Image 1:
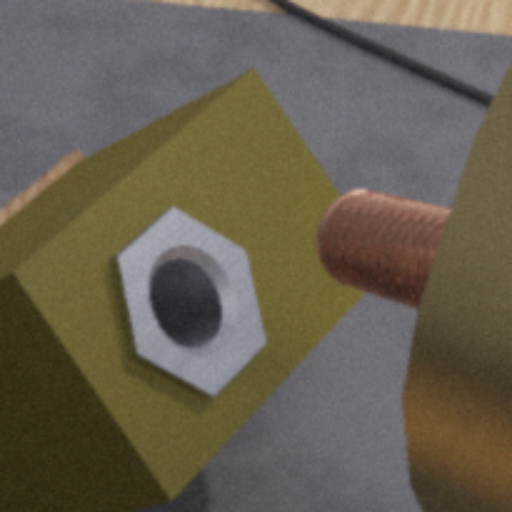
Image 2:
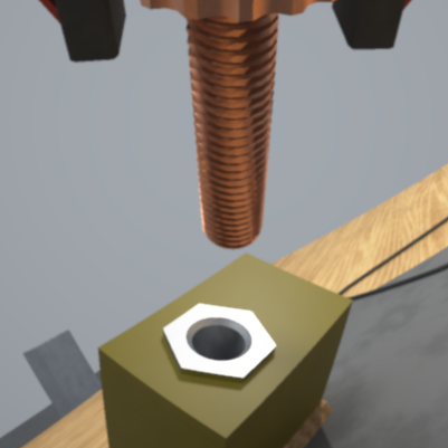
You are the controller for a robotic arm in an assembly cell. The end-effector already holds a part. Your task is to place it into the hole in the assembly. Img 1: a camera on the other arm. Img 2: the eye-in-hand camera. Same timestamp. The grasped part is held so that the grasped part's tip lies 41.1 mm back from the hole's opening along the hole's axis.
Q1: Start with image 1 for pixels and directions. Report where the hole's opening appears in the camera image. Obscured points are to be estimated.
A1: (193, 300)
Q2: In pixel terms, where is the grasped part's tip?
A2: (357, 237)
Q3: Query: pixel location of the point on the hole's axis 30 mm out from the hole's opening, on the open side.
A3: (309, 255)
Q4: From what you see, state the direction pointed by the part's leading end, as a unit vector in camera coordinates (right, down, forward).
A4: [-0.32, -0.14, 0.94]
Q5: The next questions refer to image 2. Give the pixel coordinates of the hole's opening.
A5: (219, 337)
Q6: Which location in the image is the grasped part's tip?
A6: (232, 224)
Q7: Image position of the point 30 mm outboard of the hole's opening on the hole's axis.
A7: (228, 259)
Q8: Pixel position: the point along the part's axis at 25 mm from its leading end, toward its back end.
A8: (232, 165)
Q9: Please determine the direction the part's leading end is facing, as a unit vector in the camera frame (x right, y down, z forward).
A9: [0.00, 0.70, 0.72]
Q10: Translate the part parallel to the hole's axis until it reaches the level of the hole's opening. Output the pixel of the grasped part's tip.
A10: (219, 338)
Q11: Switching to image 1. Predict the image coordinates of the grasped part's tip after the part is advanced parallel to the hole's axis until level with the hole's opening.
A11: (193, 300)
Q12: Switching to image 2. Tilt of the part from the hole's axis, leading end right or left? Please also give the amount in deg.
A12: right, 3.4°
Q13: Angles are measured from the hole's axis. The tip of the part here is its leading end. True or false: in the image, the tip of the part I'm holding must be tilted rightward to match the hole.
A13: False
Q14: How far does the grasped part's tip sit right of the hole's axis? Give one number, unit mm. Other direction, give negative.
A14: 0.0
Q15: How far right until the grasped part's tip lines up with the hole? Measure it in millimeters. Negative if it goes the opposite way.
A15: 0.0
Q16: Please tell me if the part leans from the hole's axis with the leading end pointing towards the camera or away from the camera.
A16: away
